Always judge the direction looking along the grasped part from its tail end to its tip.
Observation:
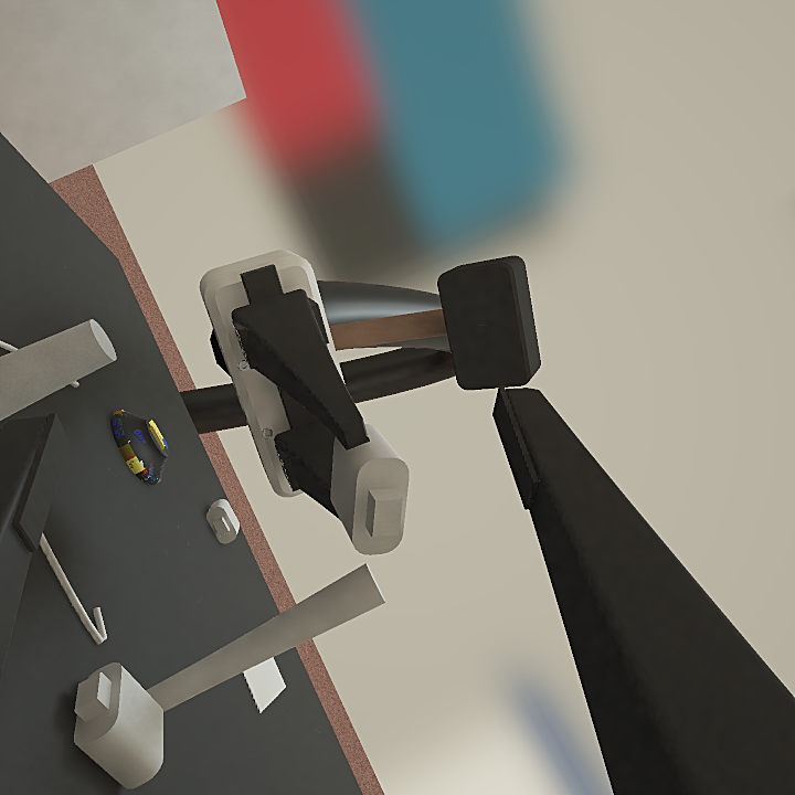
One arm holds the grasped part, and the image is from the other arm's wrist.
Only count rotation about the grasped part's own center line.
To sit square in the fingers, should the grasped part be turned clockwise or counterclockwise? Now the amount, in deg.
19° clockwise
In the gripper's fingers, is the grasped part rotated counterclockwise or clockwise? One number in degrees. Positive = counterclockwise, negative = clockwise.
19
